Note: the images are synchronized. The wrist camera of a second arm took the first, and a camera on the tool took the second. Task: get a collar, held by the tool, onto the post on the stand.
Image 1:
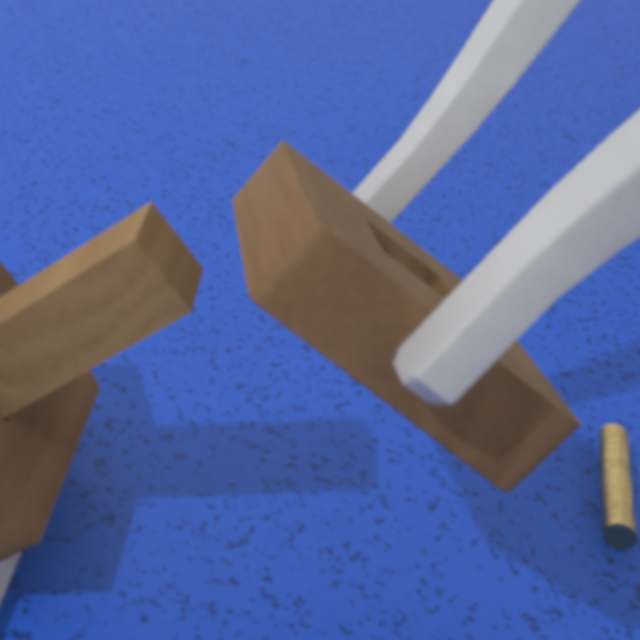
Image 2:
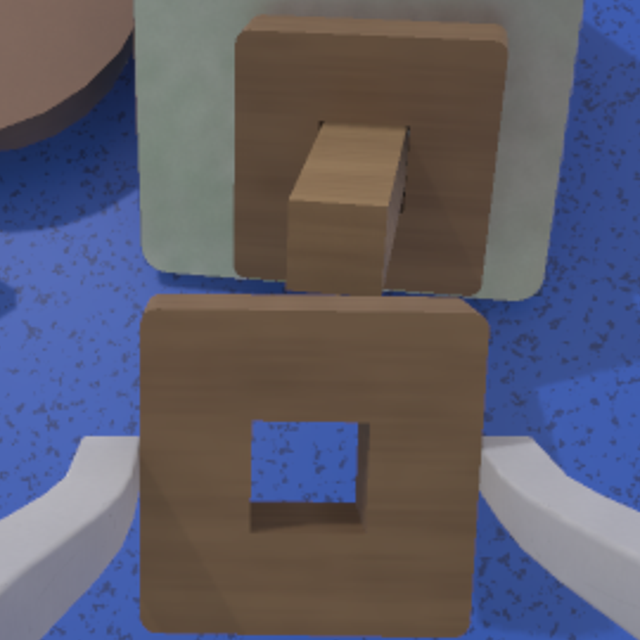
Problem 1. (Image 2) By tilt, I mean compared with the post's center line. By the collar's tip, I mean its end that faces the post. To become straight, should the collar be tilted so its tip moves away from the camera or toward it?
It should be tilted so its tip moves toward the camera.

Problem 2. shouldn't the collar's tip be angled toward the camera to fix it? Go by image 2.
yes

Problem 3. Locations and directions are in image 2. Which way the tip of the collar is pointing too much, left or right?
It points too much to the left.

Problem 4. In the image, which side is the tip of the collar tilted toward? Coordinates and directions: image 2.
Left

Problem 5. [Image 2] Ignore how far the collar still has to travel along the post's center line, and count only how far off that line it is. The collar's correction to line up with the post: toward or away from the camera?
Toward

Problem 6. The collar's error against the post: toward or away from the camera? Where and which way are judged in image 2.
Away

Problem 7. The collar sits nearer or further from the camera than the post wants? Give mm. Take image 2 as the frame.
Further, 22.1 mm.
